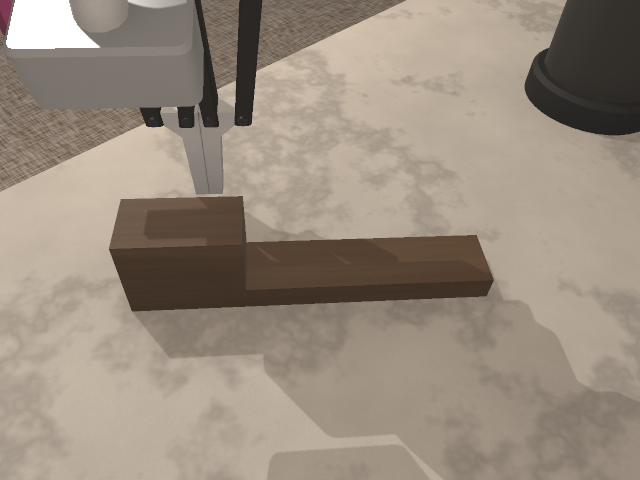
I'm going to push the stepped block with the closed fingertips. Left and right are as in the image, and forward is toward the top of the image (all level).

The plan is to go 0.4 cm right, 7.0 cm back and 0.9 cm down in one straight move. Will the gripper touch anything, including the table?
Yes.
